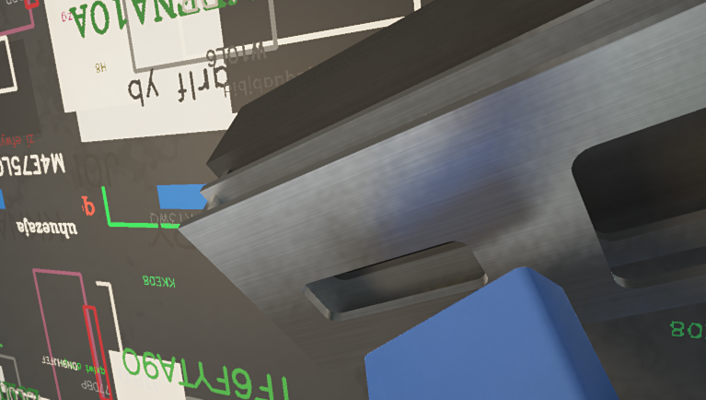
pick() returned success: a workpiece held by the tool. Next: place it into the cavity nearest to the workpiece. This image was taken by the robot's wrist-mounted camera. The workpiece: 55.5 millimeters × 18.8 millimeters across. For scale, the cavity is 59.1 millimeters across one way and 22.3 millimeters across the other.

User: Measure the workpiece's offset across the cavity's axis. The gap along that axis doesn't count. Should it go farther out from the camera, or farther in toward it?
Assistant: Farther out from the camera, 9 mm.
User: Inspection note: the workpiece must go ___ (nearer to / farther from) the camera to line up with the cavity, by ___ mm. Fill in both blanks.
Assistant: Farther from, 9 mm
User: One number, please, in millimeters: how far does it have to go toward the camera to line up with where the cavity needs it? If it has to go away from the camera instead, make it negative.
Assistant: -9 mm
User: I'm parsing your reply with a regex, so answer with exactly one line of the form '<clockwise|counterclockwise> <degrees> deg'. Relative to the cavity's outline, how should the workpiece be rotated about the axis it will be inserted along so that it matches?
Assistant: clockwise 18 deg
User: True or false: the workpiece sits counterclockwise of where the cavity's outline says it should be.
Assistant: True.
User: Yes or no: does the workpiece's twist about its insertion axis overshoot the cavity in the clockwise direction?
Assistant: No
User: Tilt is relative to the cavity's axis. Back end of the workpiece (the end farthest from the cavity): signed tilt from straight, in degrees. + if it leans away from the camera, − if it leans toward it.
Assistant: 6°
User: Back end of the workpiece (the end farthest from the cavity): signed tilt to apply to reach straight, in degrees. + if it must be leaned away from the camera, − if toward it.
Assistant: -6°
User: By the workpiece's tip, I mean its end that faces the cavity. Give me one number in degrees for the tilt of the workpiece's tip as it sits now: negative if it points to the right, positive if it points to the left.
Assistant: +11°
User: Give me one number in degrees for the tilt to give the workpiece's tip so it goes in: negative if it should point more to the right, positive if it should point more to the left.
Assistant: -11°
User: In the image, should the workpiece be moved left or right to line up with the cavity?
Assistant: Left
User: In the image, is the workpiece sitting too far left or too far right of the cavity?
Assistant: Right
